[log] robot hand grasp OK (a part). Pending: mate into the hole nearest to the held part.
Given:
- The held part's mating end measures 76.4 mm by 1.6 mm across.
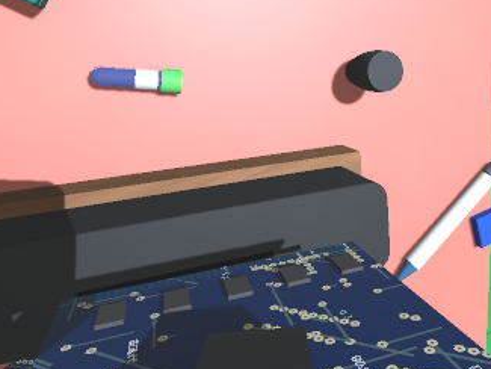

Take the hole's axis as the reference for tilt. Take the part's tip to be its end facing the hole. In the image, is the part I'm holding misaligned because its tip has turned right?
Yes
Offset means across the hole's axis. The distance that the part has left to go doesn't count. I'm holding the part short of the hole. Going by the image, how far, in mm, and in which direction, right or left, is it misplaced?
6.7 mm, right
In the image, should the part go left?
Yes
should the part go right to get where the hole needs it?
no
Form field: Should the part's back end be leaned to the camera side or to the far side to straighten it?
The back end should be leaned 2° to the far side.
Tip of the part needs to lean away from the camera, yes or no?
No
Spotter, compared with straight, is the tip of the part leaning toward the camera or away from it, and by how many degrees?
Away from the camera, 2°
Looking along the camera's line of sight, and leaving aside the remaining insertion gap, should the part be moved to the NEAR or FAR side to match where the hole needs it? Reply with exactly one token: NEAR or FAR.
FAR
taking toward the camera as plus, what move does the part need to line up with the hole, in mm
-14.8 mm
